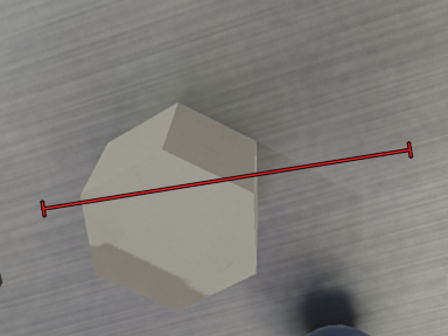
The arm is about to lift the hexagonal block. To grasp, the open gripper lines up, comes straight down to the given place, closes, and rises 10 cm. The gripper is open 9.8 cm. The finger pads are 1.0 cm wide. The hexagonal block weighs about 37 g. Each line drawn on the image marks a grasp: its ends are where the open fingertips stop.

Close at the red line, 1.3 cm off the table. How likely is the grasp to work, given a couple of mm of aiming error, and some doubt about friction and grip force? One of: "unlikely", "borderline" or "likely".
likely
